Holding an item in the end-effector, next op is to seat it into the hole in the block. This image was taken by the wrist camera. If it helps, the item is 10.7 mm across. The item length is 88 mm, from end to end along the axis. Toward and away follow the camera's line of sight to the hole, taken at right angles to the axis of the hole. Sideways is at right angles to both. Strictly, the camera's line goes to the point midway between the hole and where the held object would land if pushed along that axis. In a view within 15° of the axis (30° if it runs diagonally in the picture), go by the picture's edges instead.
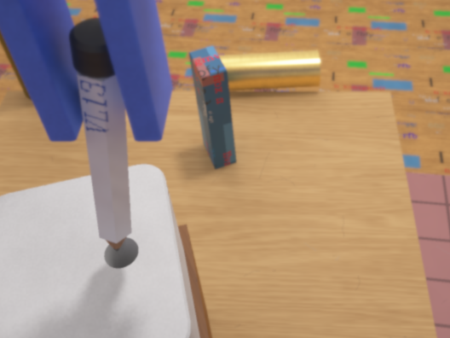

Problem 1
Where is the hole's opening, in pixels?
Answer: (121, 252)

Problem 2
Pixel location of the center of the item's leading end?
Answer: (117, 249)

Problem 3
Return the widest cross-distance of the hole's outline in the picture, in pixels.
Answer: 36 px

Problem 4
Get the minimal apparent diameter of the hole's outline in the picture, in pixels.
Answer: 29 px

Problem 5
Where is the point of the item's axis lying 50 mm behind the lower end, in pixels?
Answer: (107, 150)

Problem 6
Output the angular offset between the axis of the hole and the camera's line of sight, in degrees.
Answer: 33°

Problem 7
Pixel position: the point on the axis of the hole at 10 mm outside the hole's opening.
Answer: (114, 235)

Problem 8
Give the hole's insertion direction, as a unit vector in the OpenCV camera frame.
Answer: [0.05, 0.71, 0.71]

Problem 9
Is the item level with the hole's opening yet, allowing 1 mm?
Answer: No

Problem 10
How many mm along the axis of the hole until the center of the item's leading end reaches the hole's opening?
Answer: 5 mm

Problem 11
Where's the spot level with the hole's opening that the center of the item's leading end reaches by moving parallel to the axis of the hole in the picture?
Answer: (120, 258)

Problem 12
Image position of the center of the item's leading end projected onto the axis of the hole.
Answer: (117, 244)

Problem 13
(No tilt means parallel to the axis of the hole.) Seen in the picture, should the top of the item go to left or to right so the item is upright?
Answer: left

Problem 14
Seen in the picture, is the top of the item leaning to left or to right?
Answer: right

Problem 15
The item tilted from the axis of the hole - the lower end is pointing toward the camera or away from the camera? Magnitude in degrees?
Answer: Away, 6°

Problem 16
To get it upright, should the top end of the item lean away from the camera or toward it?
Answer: away

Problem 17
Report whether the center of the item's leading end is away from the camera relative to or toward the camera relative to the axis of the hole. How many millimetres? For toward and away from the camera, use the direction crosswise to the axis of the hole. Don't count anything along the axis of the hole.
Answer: Toward, 2 mm

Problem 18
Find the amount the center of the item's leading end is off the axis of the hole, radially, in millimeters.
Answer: 2 mm
